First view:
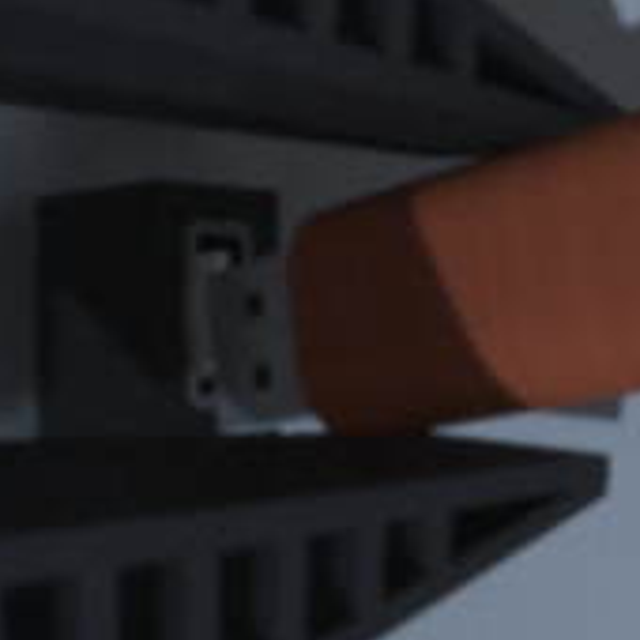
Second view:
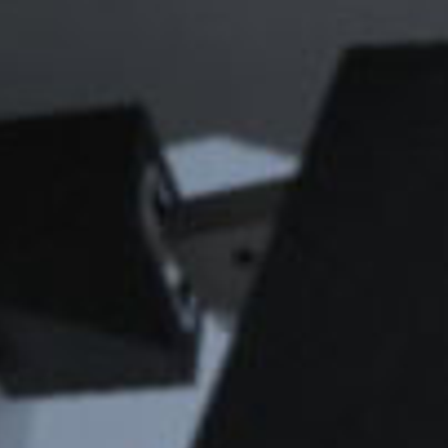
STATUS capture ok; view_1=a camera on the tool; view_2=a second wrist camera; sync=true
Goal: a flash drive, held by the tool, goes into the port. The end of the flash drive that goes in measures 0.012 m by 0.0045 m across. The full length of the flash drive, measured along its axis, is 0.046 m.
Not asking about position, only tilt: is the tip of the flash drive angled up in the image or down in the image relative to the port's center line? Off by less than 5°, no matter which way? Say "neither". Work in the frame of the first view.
down
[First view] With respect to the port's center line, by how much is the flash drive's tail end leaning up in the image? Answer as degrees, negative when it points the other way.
8.9
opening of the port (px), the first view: [219, 314]
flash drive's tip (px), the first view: [231, 354]
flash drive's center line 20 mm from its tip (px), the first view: [423, 305]
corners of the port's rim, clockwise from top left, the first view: [195, 233], [242, 235], [244, 394], [197, 396]
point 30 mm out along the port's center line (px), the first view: [530, 303]
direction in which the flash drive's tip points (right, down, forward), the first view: [-0.84, 0.17, 0.52]
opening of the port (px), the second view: [170, 248]
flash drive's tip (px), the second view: [193, 269]
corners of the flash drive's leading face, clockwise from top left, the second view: [165, 199], [226, 292], [221, 336], [158, 244]
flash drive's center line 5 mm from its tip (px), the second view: [252, 257]
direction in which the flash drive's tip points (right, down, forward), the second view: [-0.96, 0.19, 0.23]
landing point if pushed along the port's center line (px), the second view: [181, 270]
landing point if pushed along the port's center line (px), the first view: [222, 354]
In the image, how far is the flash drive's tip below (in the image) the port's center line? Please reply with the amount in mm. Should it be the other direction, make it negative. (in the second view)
1.8
